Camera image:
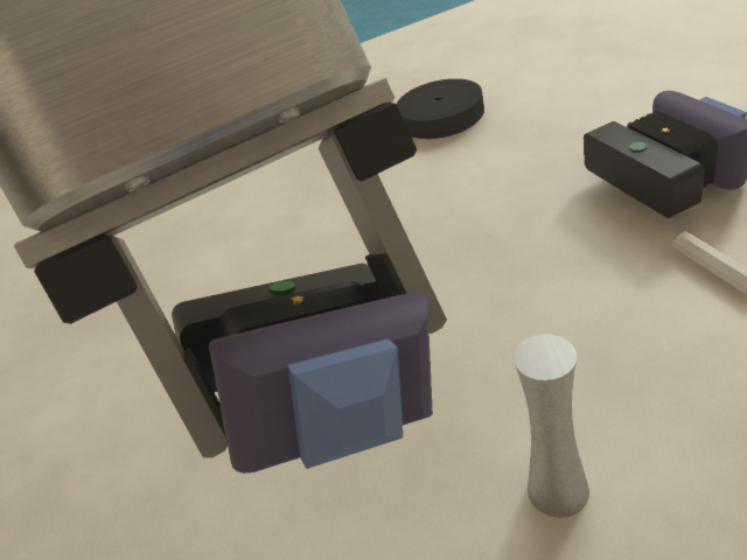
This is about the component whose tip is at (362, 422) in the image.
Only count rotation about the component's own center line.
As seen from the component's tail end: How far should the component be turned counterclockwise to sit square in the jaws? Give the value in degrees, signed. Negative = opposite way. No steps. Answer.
-16
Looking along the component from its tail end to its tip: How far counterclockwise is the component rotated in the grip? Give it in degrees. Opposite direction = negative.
16
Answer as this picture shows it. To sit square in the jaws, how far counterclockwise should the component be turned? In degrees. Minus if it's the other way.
16
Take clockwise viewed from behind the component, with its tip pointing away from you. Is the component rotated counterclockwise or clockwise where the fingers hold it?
counterclockwise
